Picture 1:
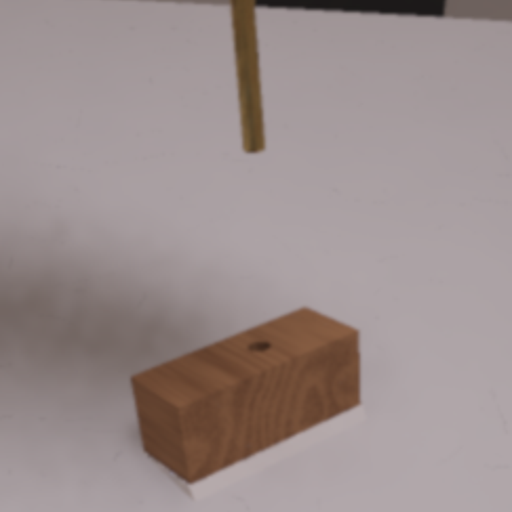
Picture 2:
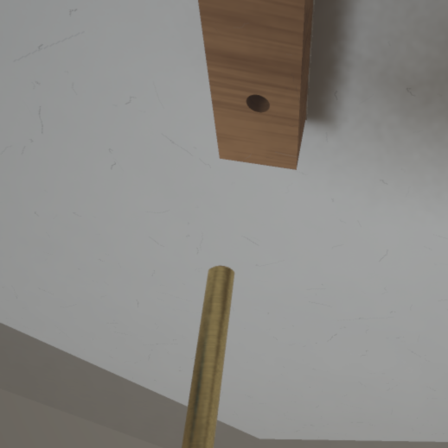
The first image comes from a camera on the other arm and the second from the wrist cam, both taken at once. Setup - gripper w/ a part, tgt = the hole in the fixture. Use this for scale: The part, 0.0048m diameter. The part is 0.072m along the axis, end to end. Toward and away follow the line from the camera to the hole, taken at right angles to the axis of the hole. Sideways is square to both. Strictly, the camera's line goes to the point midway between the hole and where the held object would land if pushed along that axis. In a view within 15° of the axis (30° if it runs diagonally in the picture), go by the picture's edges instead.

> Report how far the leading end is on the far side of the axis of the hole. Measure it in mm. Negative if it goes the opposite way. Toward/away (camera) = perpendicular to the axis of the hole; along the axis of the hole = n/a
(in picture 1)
2.7

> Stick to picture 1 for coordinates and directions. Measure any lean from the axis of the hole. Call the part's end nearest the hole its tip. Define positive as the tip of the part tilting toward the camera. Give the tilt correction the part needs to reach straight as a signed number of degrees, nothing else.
-6.3
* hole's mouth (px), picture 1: [259, 346]
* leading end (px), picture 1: [254, 151]
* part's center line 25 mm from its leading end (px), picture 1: [243, 15]
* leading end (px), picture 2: [221, 270]
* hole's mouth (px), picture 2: [258, 103]
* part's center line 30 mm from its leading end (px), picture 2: [198, 438]
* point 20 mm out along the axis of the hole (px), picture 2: [240, 167]
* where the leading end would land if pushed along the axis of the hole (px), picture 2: [261, 116]
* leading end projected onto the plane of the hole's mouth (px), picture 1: [270, 340]
